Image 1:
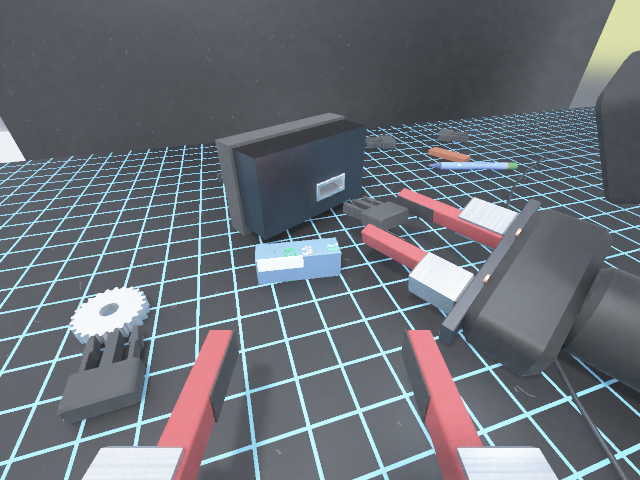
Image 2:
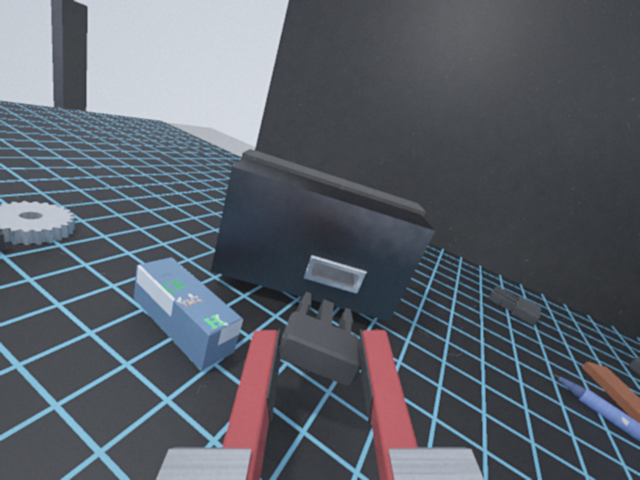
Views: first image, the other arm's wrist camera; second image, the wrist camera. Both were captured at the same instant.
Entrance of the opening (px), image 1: (331, 187)
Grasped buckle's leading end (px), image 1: (354, 204)
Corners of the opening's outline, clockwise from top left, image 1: (320, 187), (343, 177), (342, 187), (320, 197)
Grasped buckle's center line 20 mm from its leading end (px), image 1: (375, 212)
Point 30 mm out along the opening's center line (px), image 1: (362, 200)
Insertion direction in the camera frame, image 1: [-0.69, -0.41, 0.59]
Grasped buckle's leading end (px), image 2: (325, 307)
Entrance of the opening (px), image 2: (334, 275)
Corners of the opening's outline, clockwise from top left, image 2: (314, 261), (360, 275), (354, 288), (309, 275)
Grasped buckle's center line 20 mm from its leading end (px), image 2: (322, 333)
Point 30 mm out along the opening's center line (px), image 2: (336, 310)
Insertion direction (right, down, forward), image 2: [0.02, -0.40, 0.92]
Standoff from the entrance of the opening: 27 mm
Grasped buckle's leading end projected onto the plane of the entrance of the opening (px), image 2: (325, 277)
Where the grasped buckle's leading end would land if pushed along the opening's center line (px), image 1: (327, 192)

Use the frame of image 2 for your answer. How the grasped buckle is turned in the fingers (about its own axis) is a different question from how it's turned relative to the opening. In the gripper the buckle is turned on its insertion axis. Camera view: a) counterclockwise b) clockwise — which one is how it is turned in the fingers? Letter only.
b

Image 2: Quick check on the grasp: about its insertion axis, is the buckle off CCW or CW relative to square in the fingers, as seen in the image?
CW

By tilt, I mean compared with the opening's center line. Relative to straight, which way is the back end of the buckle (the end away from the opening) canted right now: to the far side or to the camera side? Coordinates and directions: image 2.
Camera side

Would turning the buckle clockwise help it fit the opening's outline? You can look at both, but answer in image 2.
No.

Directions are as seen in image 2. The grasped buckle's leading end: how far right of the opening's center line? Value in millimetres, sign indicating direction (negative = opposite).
-5
